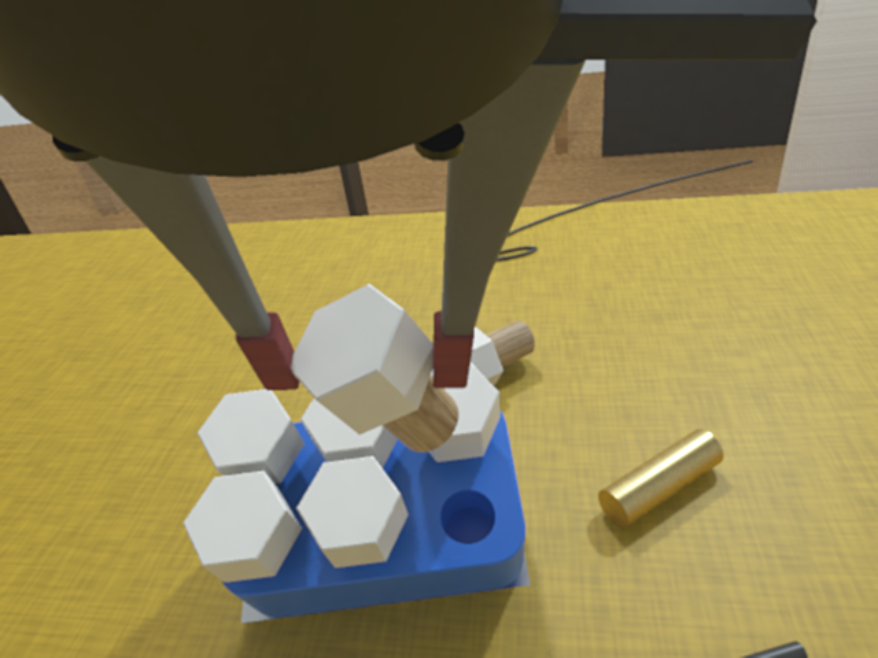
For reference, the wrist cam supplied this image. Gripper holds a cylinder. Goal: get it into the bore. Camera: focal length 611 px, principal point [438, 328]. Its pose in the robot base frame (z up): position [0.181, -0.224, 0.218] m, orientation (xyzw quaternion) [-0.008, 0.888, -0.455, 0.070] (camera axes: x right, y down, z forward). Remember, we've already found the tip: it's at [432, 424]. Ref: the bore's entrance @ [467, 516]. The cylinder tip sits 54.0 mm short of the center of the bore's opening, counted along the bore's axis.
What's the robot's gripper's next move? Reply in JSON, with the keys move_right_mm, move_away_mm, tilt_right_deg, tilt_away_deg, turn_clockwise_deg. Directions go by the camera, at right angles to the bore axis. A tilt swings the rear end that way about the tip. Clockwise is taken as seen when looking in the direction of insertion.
{"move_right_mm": 6.0, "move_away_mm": -9.5, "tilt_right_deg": 21, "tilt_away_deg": -6, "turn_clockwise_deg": 0}
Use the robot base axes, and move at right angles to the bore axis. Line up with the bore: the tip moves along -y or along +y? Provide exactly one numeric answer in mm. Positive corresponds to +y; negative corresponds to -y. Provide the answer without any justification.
7.7
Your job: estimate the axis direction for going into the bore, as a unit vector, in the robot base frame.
[0.04, -0.30, -0.95]
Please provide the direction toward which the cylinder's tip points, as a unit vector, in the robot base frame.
[-0.33, -0.27, -0.90]
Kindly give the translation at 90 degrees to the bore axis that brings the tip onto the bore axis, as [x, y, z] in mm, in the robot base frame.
[-7.8, 7.7, -2.8]
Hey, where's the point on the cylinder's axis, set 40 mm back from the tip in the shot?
[357, 352]
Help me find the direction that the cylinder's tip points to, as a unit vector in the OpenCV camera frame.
[0.46, 0.56, 0.69]
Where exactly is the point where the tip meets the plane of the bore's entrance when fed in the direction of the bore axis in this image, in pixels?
[446, 494]
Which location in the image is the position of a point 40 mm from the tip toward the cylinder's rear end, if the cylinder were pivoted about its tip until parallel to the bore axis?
[415, 346]
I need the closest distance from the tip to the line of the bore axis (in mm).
11.3 mm
